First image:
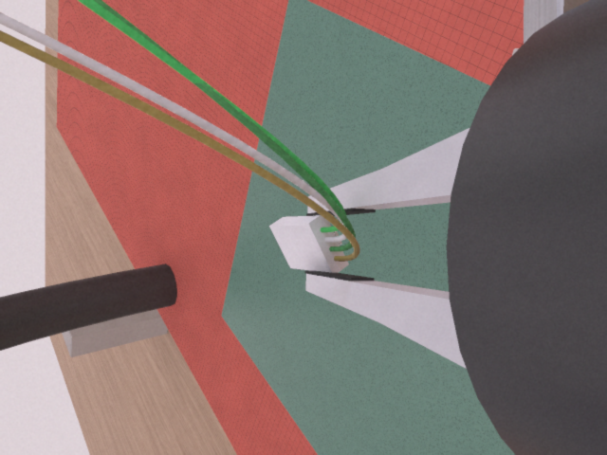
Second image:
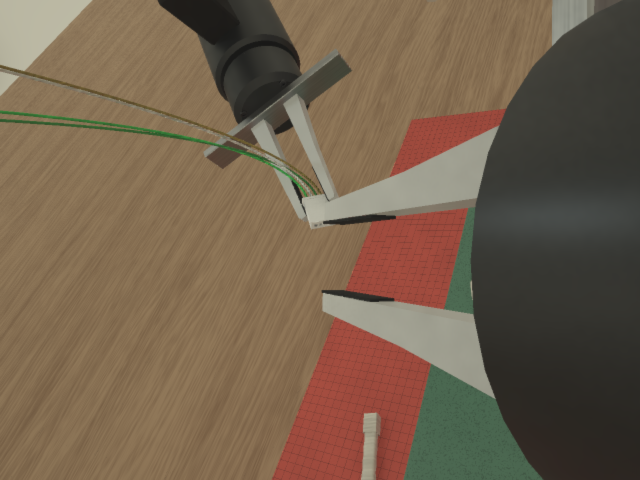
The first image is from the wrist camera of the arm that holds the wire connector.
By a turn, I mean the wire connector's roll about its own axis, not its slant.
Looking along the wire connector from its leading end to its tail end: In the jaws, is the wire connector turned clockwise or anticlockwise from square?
Clockwise
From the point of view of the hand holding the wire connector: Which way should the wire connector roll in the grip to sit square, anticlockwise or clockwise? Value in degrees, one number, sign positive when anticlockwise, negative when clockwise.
-32
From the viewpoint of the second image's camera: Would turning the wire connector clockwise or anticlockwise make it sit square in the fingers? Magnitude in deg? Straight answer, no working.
32° anticlockwise
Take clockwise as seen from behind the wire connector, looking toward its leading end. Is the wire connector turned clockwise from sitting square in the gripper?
No
